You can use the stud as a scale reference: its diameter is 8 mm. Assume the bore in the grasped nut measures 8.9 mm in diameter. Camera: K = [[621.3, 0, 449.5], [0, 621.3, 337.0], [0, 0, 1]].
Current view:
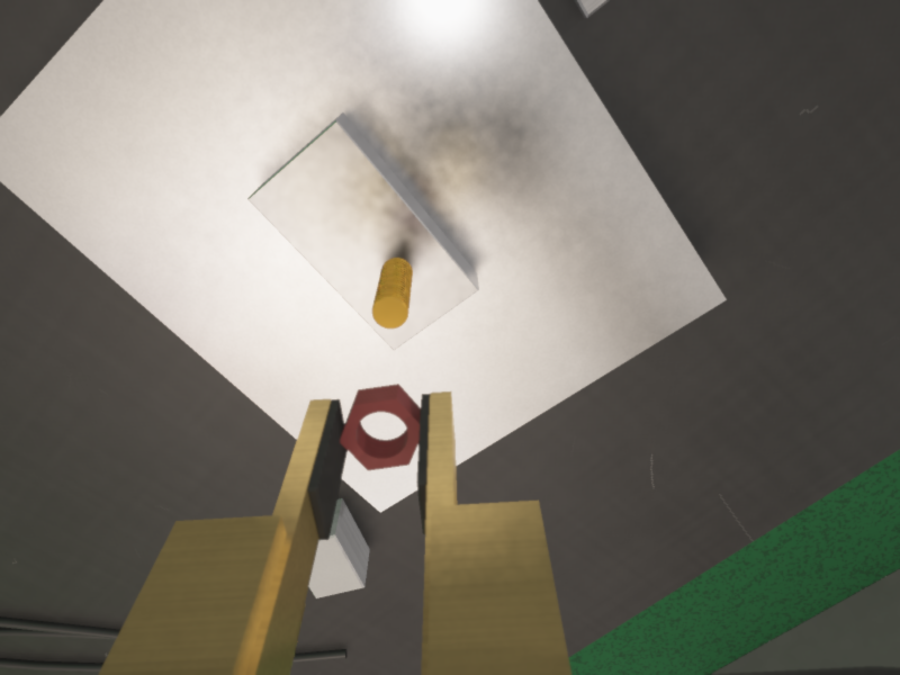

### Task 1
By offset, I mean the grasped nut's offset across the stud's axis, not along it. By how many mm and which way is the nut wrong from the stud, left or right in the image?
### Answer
2.0 mm right
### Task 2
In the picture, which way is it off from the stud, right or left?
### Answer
right
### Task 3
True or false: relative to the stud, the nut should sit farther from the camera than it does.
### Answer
False
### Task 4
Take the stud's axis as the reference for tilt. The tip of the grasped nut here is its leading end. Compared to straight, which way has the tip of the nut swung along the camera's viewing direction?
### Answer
Away from the camera
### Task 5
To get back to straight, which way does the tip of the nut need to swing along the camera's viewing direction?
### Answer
Toward the camera
